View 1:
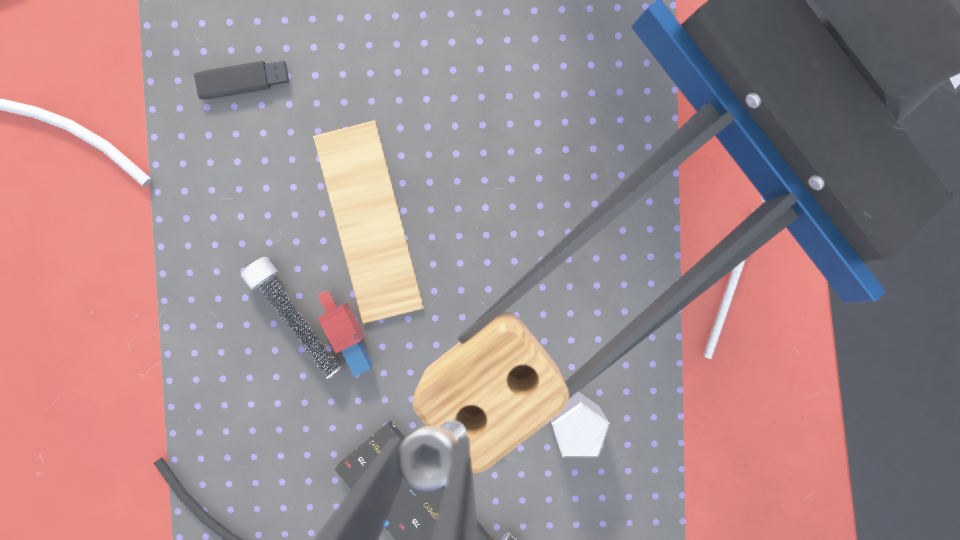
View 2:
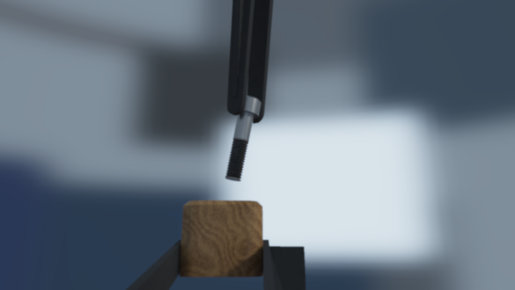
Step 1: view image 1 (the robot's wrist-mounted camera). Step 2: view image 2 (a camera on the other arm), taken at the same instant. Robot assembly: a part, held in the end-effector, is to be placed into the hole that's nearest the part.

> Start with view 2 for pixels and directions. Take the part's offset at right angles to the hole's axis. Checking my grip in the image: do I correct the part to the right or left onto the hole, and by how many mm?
Left, 3.2 mm

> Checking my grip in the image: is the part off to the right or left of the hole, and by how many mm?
Right, 3.2 mm

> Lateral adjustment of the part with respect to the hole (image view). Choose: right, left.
Left

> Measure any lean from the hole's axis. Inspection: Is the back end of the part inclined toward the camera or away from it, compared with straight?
The back end is inclined 3.7° toward the camera.

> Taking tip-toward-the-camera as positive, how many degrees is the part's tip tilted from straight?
-3.7 degrees

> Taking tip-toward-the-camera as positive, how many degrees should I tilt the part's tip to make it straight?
3.7 degrees

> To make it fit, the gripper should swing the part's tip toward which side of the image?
Right

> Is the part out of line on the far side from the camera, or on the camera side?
On the far side from the camera, 3.2 mm.

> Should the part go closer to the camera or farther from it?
Closer
